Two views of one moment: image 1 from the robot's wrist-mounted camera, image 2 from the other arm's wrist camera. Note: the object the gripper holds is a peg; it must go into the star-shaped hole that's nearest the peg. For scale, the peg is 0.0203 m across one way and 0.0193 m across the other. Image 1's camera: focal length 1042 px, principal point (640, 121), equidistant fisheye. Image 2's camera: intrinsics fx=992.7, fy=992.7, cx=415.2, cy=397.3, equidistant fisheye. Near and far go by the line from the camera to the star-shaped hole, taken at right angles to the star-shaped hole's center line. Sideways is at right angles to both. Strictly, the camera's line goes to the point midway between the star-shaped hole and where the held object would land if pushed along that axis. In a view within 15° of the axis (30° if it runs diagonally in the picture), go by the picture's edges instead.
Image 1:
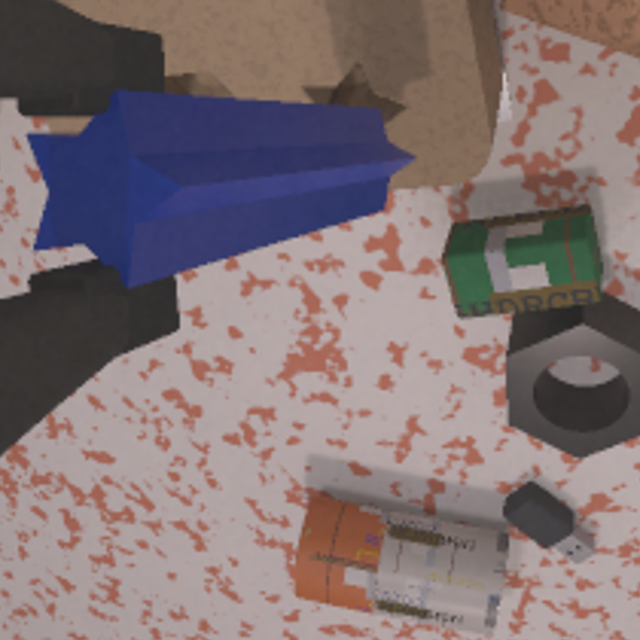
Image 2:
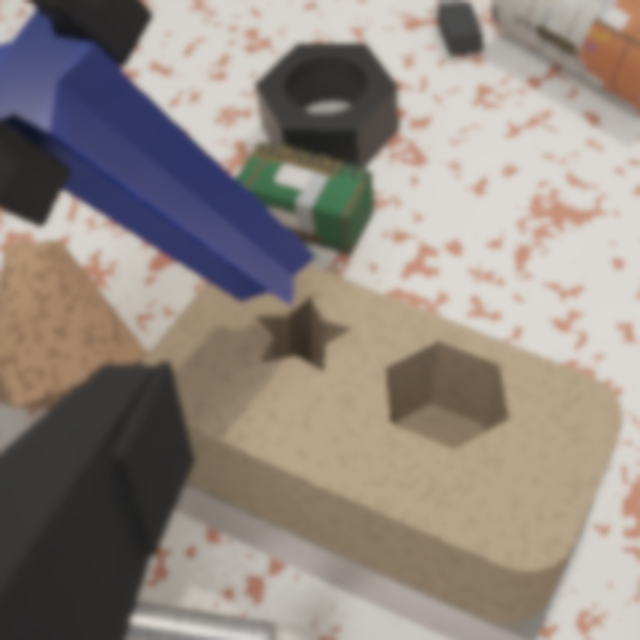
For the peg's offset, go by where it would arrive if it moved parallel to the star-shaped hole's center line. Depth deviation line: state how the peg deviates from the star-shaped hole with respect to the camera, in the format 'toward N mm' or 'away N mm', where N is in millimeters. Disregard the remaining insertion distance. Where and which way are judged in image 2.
away 4 mm

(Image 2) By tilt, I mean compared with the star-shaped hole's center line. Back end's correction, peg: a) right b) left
a

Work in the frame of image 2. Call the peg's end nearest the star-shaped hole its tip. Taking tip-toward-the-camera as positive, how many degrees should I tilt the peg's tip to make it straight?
28.6 degrees

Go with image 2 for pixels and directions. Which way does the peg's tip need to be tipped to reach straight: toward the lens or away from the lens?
Toward the lens, by 28.6°.

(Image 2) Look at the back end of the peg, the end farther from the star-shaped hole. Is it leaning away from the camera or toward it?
Toward it

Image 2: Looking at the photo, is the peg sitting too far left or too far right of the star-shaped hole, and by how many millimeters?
Too far left, 6 mm

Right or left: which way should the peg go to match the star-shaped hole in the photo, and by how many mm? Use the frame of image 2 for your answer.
Right, 6 mm
